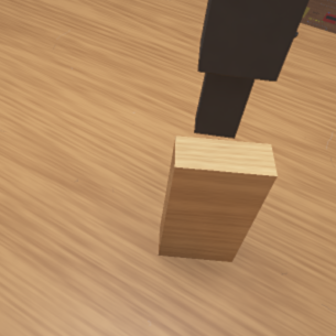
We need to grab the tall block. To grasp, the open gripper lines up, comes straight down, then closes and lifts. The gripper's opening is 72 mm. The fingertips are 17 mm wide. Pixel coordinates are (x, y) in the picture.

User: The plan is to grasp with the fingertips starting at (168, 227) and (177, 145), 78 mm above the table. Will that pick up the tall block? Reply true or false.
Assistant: true
